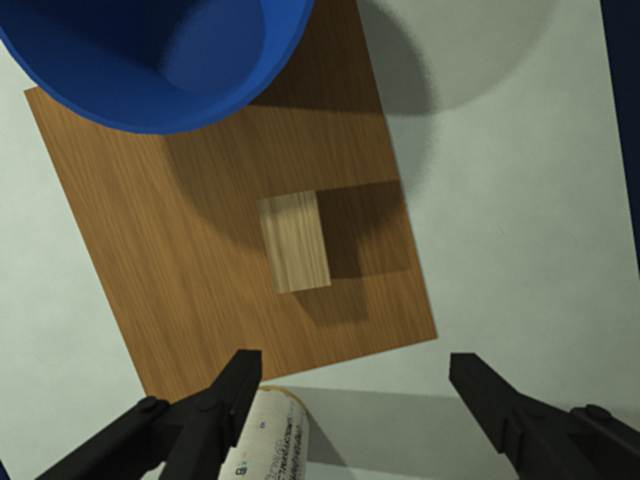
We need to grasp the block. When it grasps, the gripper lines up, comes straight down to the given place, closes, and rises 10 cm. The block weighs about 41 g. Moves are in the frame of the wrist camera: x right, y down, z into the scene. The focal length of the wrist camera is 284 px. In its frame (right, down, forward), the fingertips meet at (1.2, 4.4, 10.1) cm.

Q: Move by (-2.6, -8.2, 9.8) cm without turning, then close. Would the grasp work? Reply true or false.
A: false
